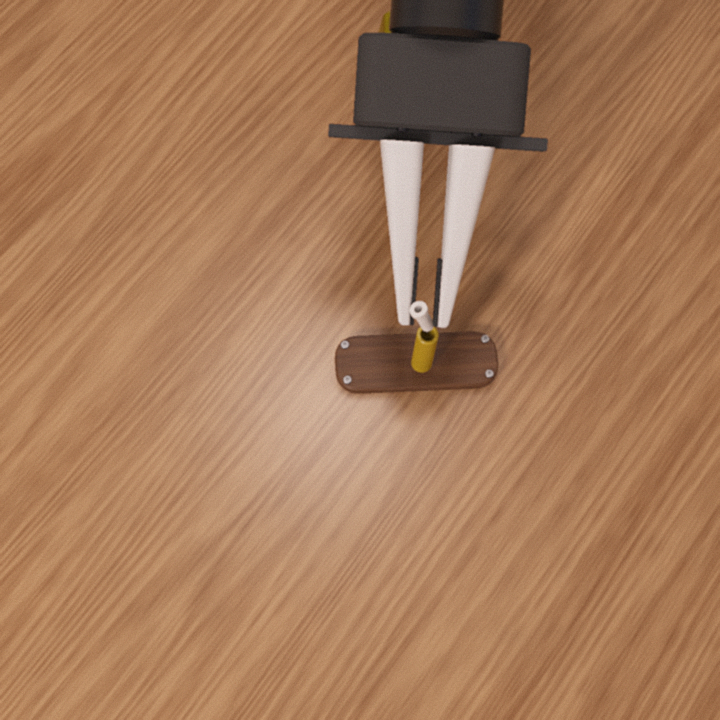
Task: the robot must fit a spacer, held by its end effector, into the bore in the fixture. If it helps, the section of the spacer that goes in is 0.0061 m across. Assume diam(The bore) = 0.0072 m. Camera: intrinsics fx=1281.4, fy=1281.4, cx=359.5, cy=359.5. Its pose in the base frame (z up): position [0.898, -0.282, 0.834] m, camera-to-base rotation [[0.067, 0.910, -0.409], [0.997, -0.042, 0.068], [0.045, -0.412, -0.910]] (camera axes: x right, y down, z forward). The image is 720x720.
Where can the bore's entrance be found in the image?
(427, 334)

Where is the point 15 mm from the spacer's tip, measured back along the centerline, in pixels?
(419, 310)

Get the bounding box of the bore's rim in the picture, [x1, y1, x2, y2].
[420, 327, 435, 340]

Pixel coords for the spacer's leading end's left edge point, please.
(421, 325)

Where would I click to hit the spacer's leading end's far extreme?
(428, 319)

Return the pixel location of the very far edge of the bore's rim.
(429, 327)

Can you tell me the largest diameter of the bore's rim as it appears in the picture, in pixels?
15 px

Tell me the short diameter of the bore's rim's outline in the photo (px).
13 px

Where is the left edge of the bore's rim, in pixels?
(420, 332)

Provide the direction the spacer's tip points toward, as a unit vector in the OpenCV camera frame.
[0.31, 0.43, 0.84]

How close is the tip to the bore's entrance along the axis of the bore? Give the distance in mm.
9.5 mm

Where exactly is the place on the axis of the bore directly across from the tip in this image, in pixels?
(429, 325)

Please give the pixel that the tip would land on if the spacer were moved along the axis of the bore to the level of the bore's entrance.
(425, 334)

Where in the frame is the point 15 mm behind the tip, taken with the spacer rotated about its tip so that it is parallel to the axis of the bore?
(430, 311)

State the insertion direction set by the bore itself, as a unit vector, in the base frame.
[0.00, 0.00, -1.00]

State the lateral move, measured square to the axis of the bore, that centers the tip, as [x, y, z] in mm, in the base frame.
[-0.1, 1.0, 0.0]

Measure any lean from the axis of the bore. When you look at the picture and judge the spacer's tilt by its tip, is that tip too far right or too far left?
The tip is too far right.

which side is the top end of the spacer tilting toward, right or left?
left

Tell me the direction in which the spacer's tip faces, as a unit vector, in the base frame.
[0.07, 0.35, -0.93]

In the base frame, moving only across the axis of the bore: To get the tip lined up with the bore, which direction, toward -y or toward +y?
+y
